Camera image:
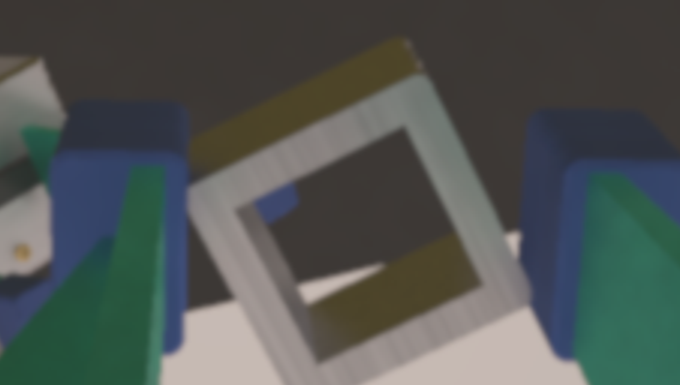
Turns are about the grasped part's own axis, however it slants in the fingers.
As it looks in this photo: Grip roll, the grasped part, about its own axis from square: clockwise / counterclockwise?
Counterclockwise

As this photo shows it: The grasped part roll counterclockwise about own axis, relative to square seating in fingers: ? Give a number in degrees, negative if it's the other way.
28

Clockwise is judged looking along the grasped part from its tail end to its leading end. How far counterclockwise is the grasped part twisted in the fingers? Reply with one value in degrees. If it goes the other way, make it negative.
28

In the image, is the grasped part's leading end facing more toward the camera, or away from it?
Away
